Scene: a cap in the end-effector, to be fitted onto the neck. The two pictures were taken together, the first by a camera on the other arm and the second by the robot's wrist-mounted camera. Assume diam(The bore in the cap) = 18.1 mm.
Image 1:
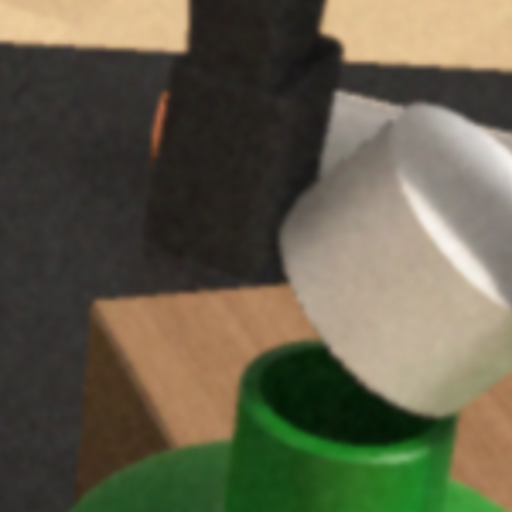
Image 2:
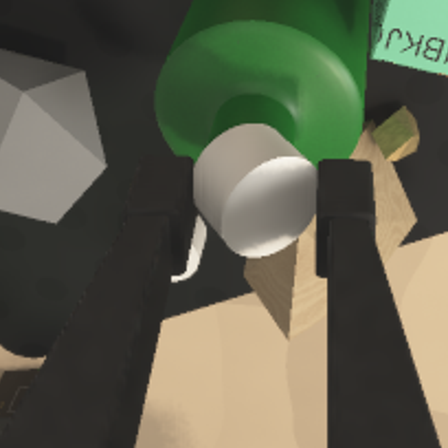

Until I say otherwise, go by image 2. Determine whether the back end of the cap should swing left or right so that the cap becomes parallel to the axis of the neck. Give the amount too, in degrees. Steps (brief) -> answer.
Leading end at [239, 171]
10 mm back along its center line: [264, 198]
If it were straight, that would be at [230, 205]
The difference has a component of 31.4 px right
At about 5.49 px/mm, that's 31.4 / 5.49 = 5.7 mm
Its back end leans asin(5.7 / 10) = 35° that way, so its leading end points left
Answer: left, 35 degrees

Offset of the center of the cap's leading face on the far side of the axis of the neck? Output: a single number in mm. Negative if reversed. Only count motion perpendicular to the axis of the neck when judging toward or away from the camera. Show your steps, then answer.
Image 2: leading end at [239, 171], neck at [244, 169]
Image 1: leading end at [375, 304], neck at [348, 395]
Let g be the gap along the axis, d the offset away from image 2's camera, and s the offset to the right in image 2
s ≈ -0.9 mm
In image 2 it looks 0.5 mm out along the axis: 0.63 g + 0.78 d = 0.5
In image 1 it looks 7.5 mm out along the axis: 0.85 g - 0.47 d - 0.24 s = 7.5
Solving: g = 6.2 mm, d = -4.3 mm
Answer: -4.3

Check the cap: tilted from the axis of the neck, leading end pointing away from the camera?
yes

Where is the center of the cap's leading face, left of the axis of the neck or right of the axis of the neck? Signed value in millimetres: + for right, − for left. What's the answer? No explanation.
-0.9
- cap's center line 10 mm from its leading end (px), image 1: [462, 235]
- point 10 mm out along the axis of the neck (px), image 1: [363, 286]
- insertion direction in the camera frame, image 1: [-0.06, 0.93, 0.35]
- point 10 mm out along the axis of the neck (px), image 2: [236, 202]
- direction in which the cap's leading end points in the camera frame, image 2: [-0.55, -0.40, 0.73]
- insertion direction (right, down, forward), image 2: [0.06, -0.50, 0.86]
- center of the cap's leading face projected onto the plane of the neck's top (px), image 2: [244, 151]
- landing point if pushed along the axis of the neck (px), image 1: [366, 369]

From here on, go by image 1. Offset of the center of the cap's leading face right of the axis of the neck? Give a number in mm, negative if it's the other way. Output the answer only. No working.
+1.2

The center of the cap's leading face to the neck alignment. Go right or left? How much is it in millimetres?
left, 1.2 mm
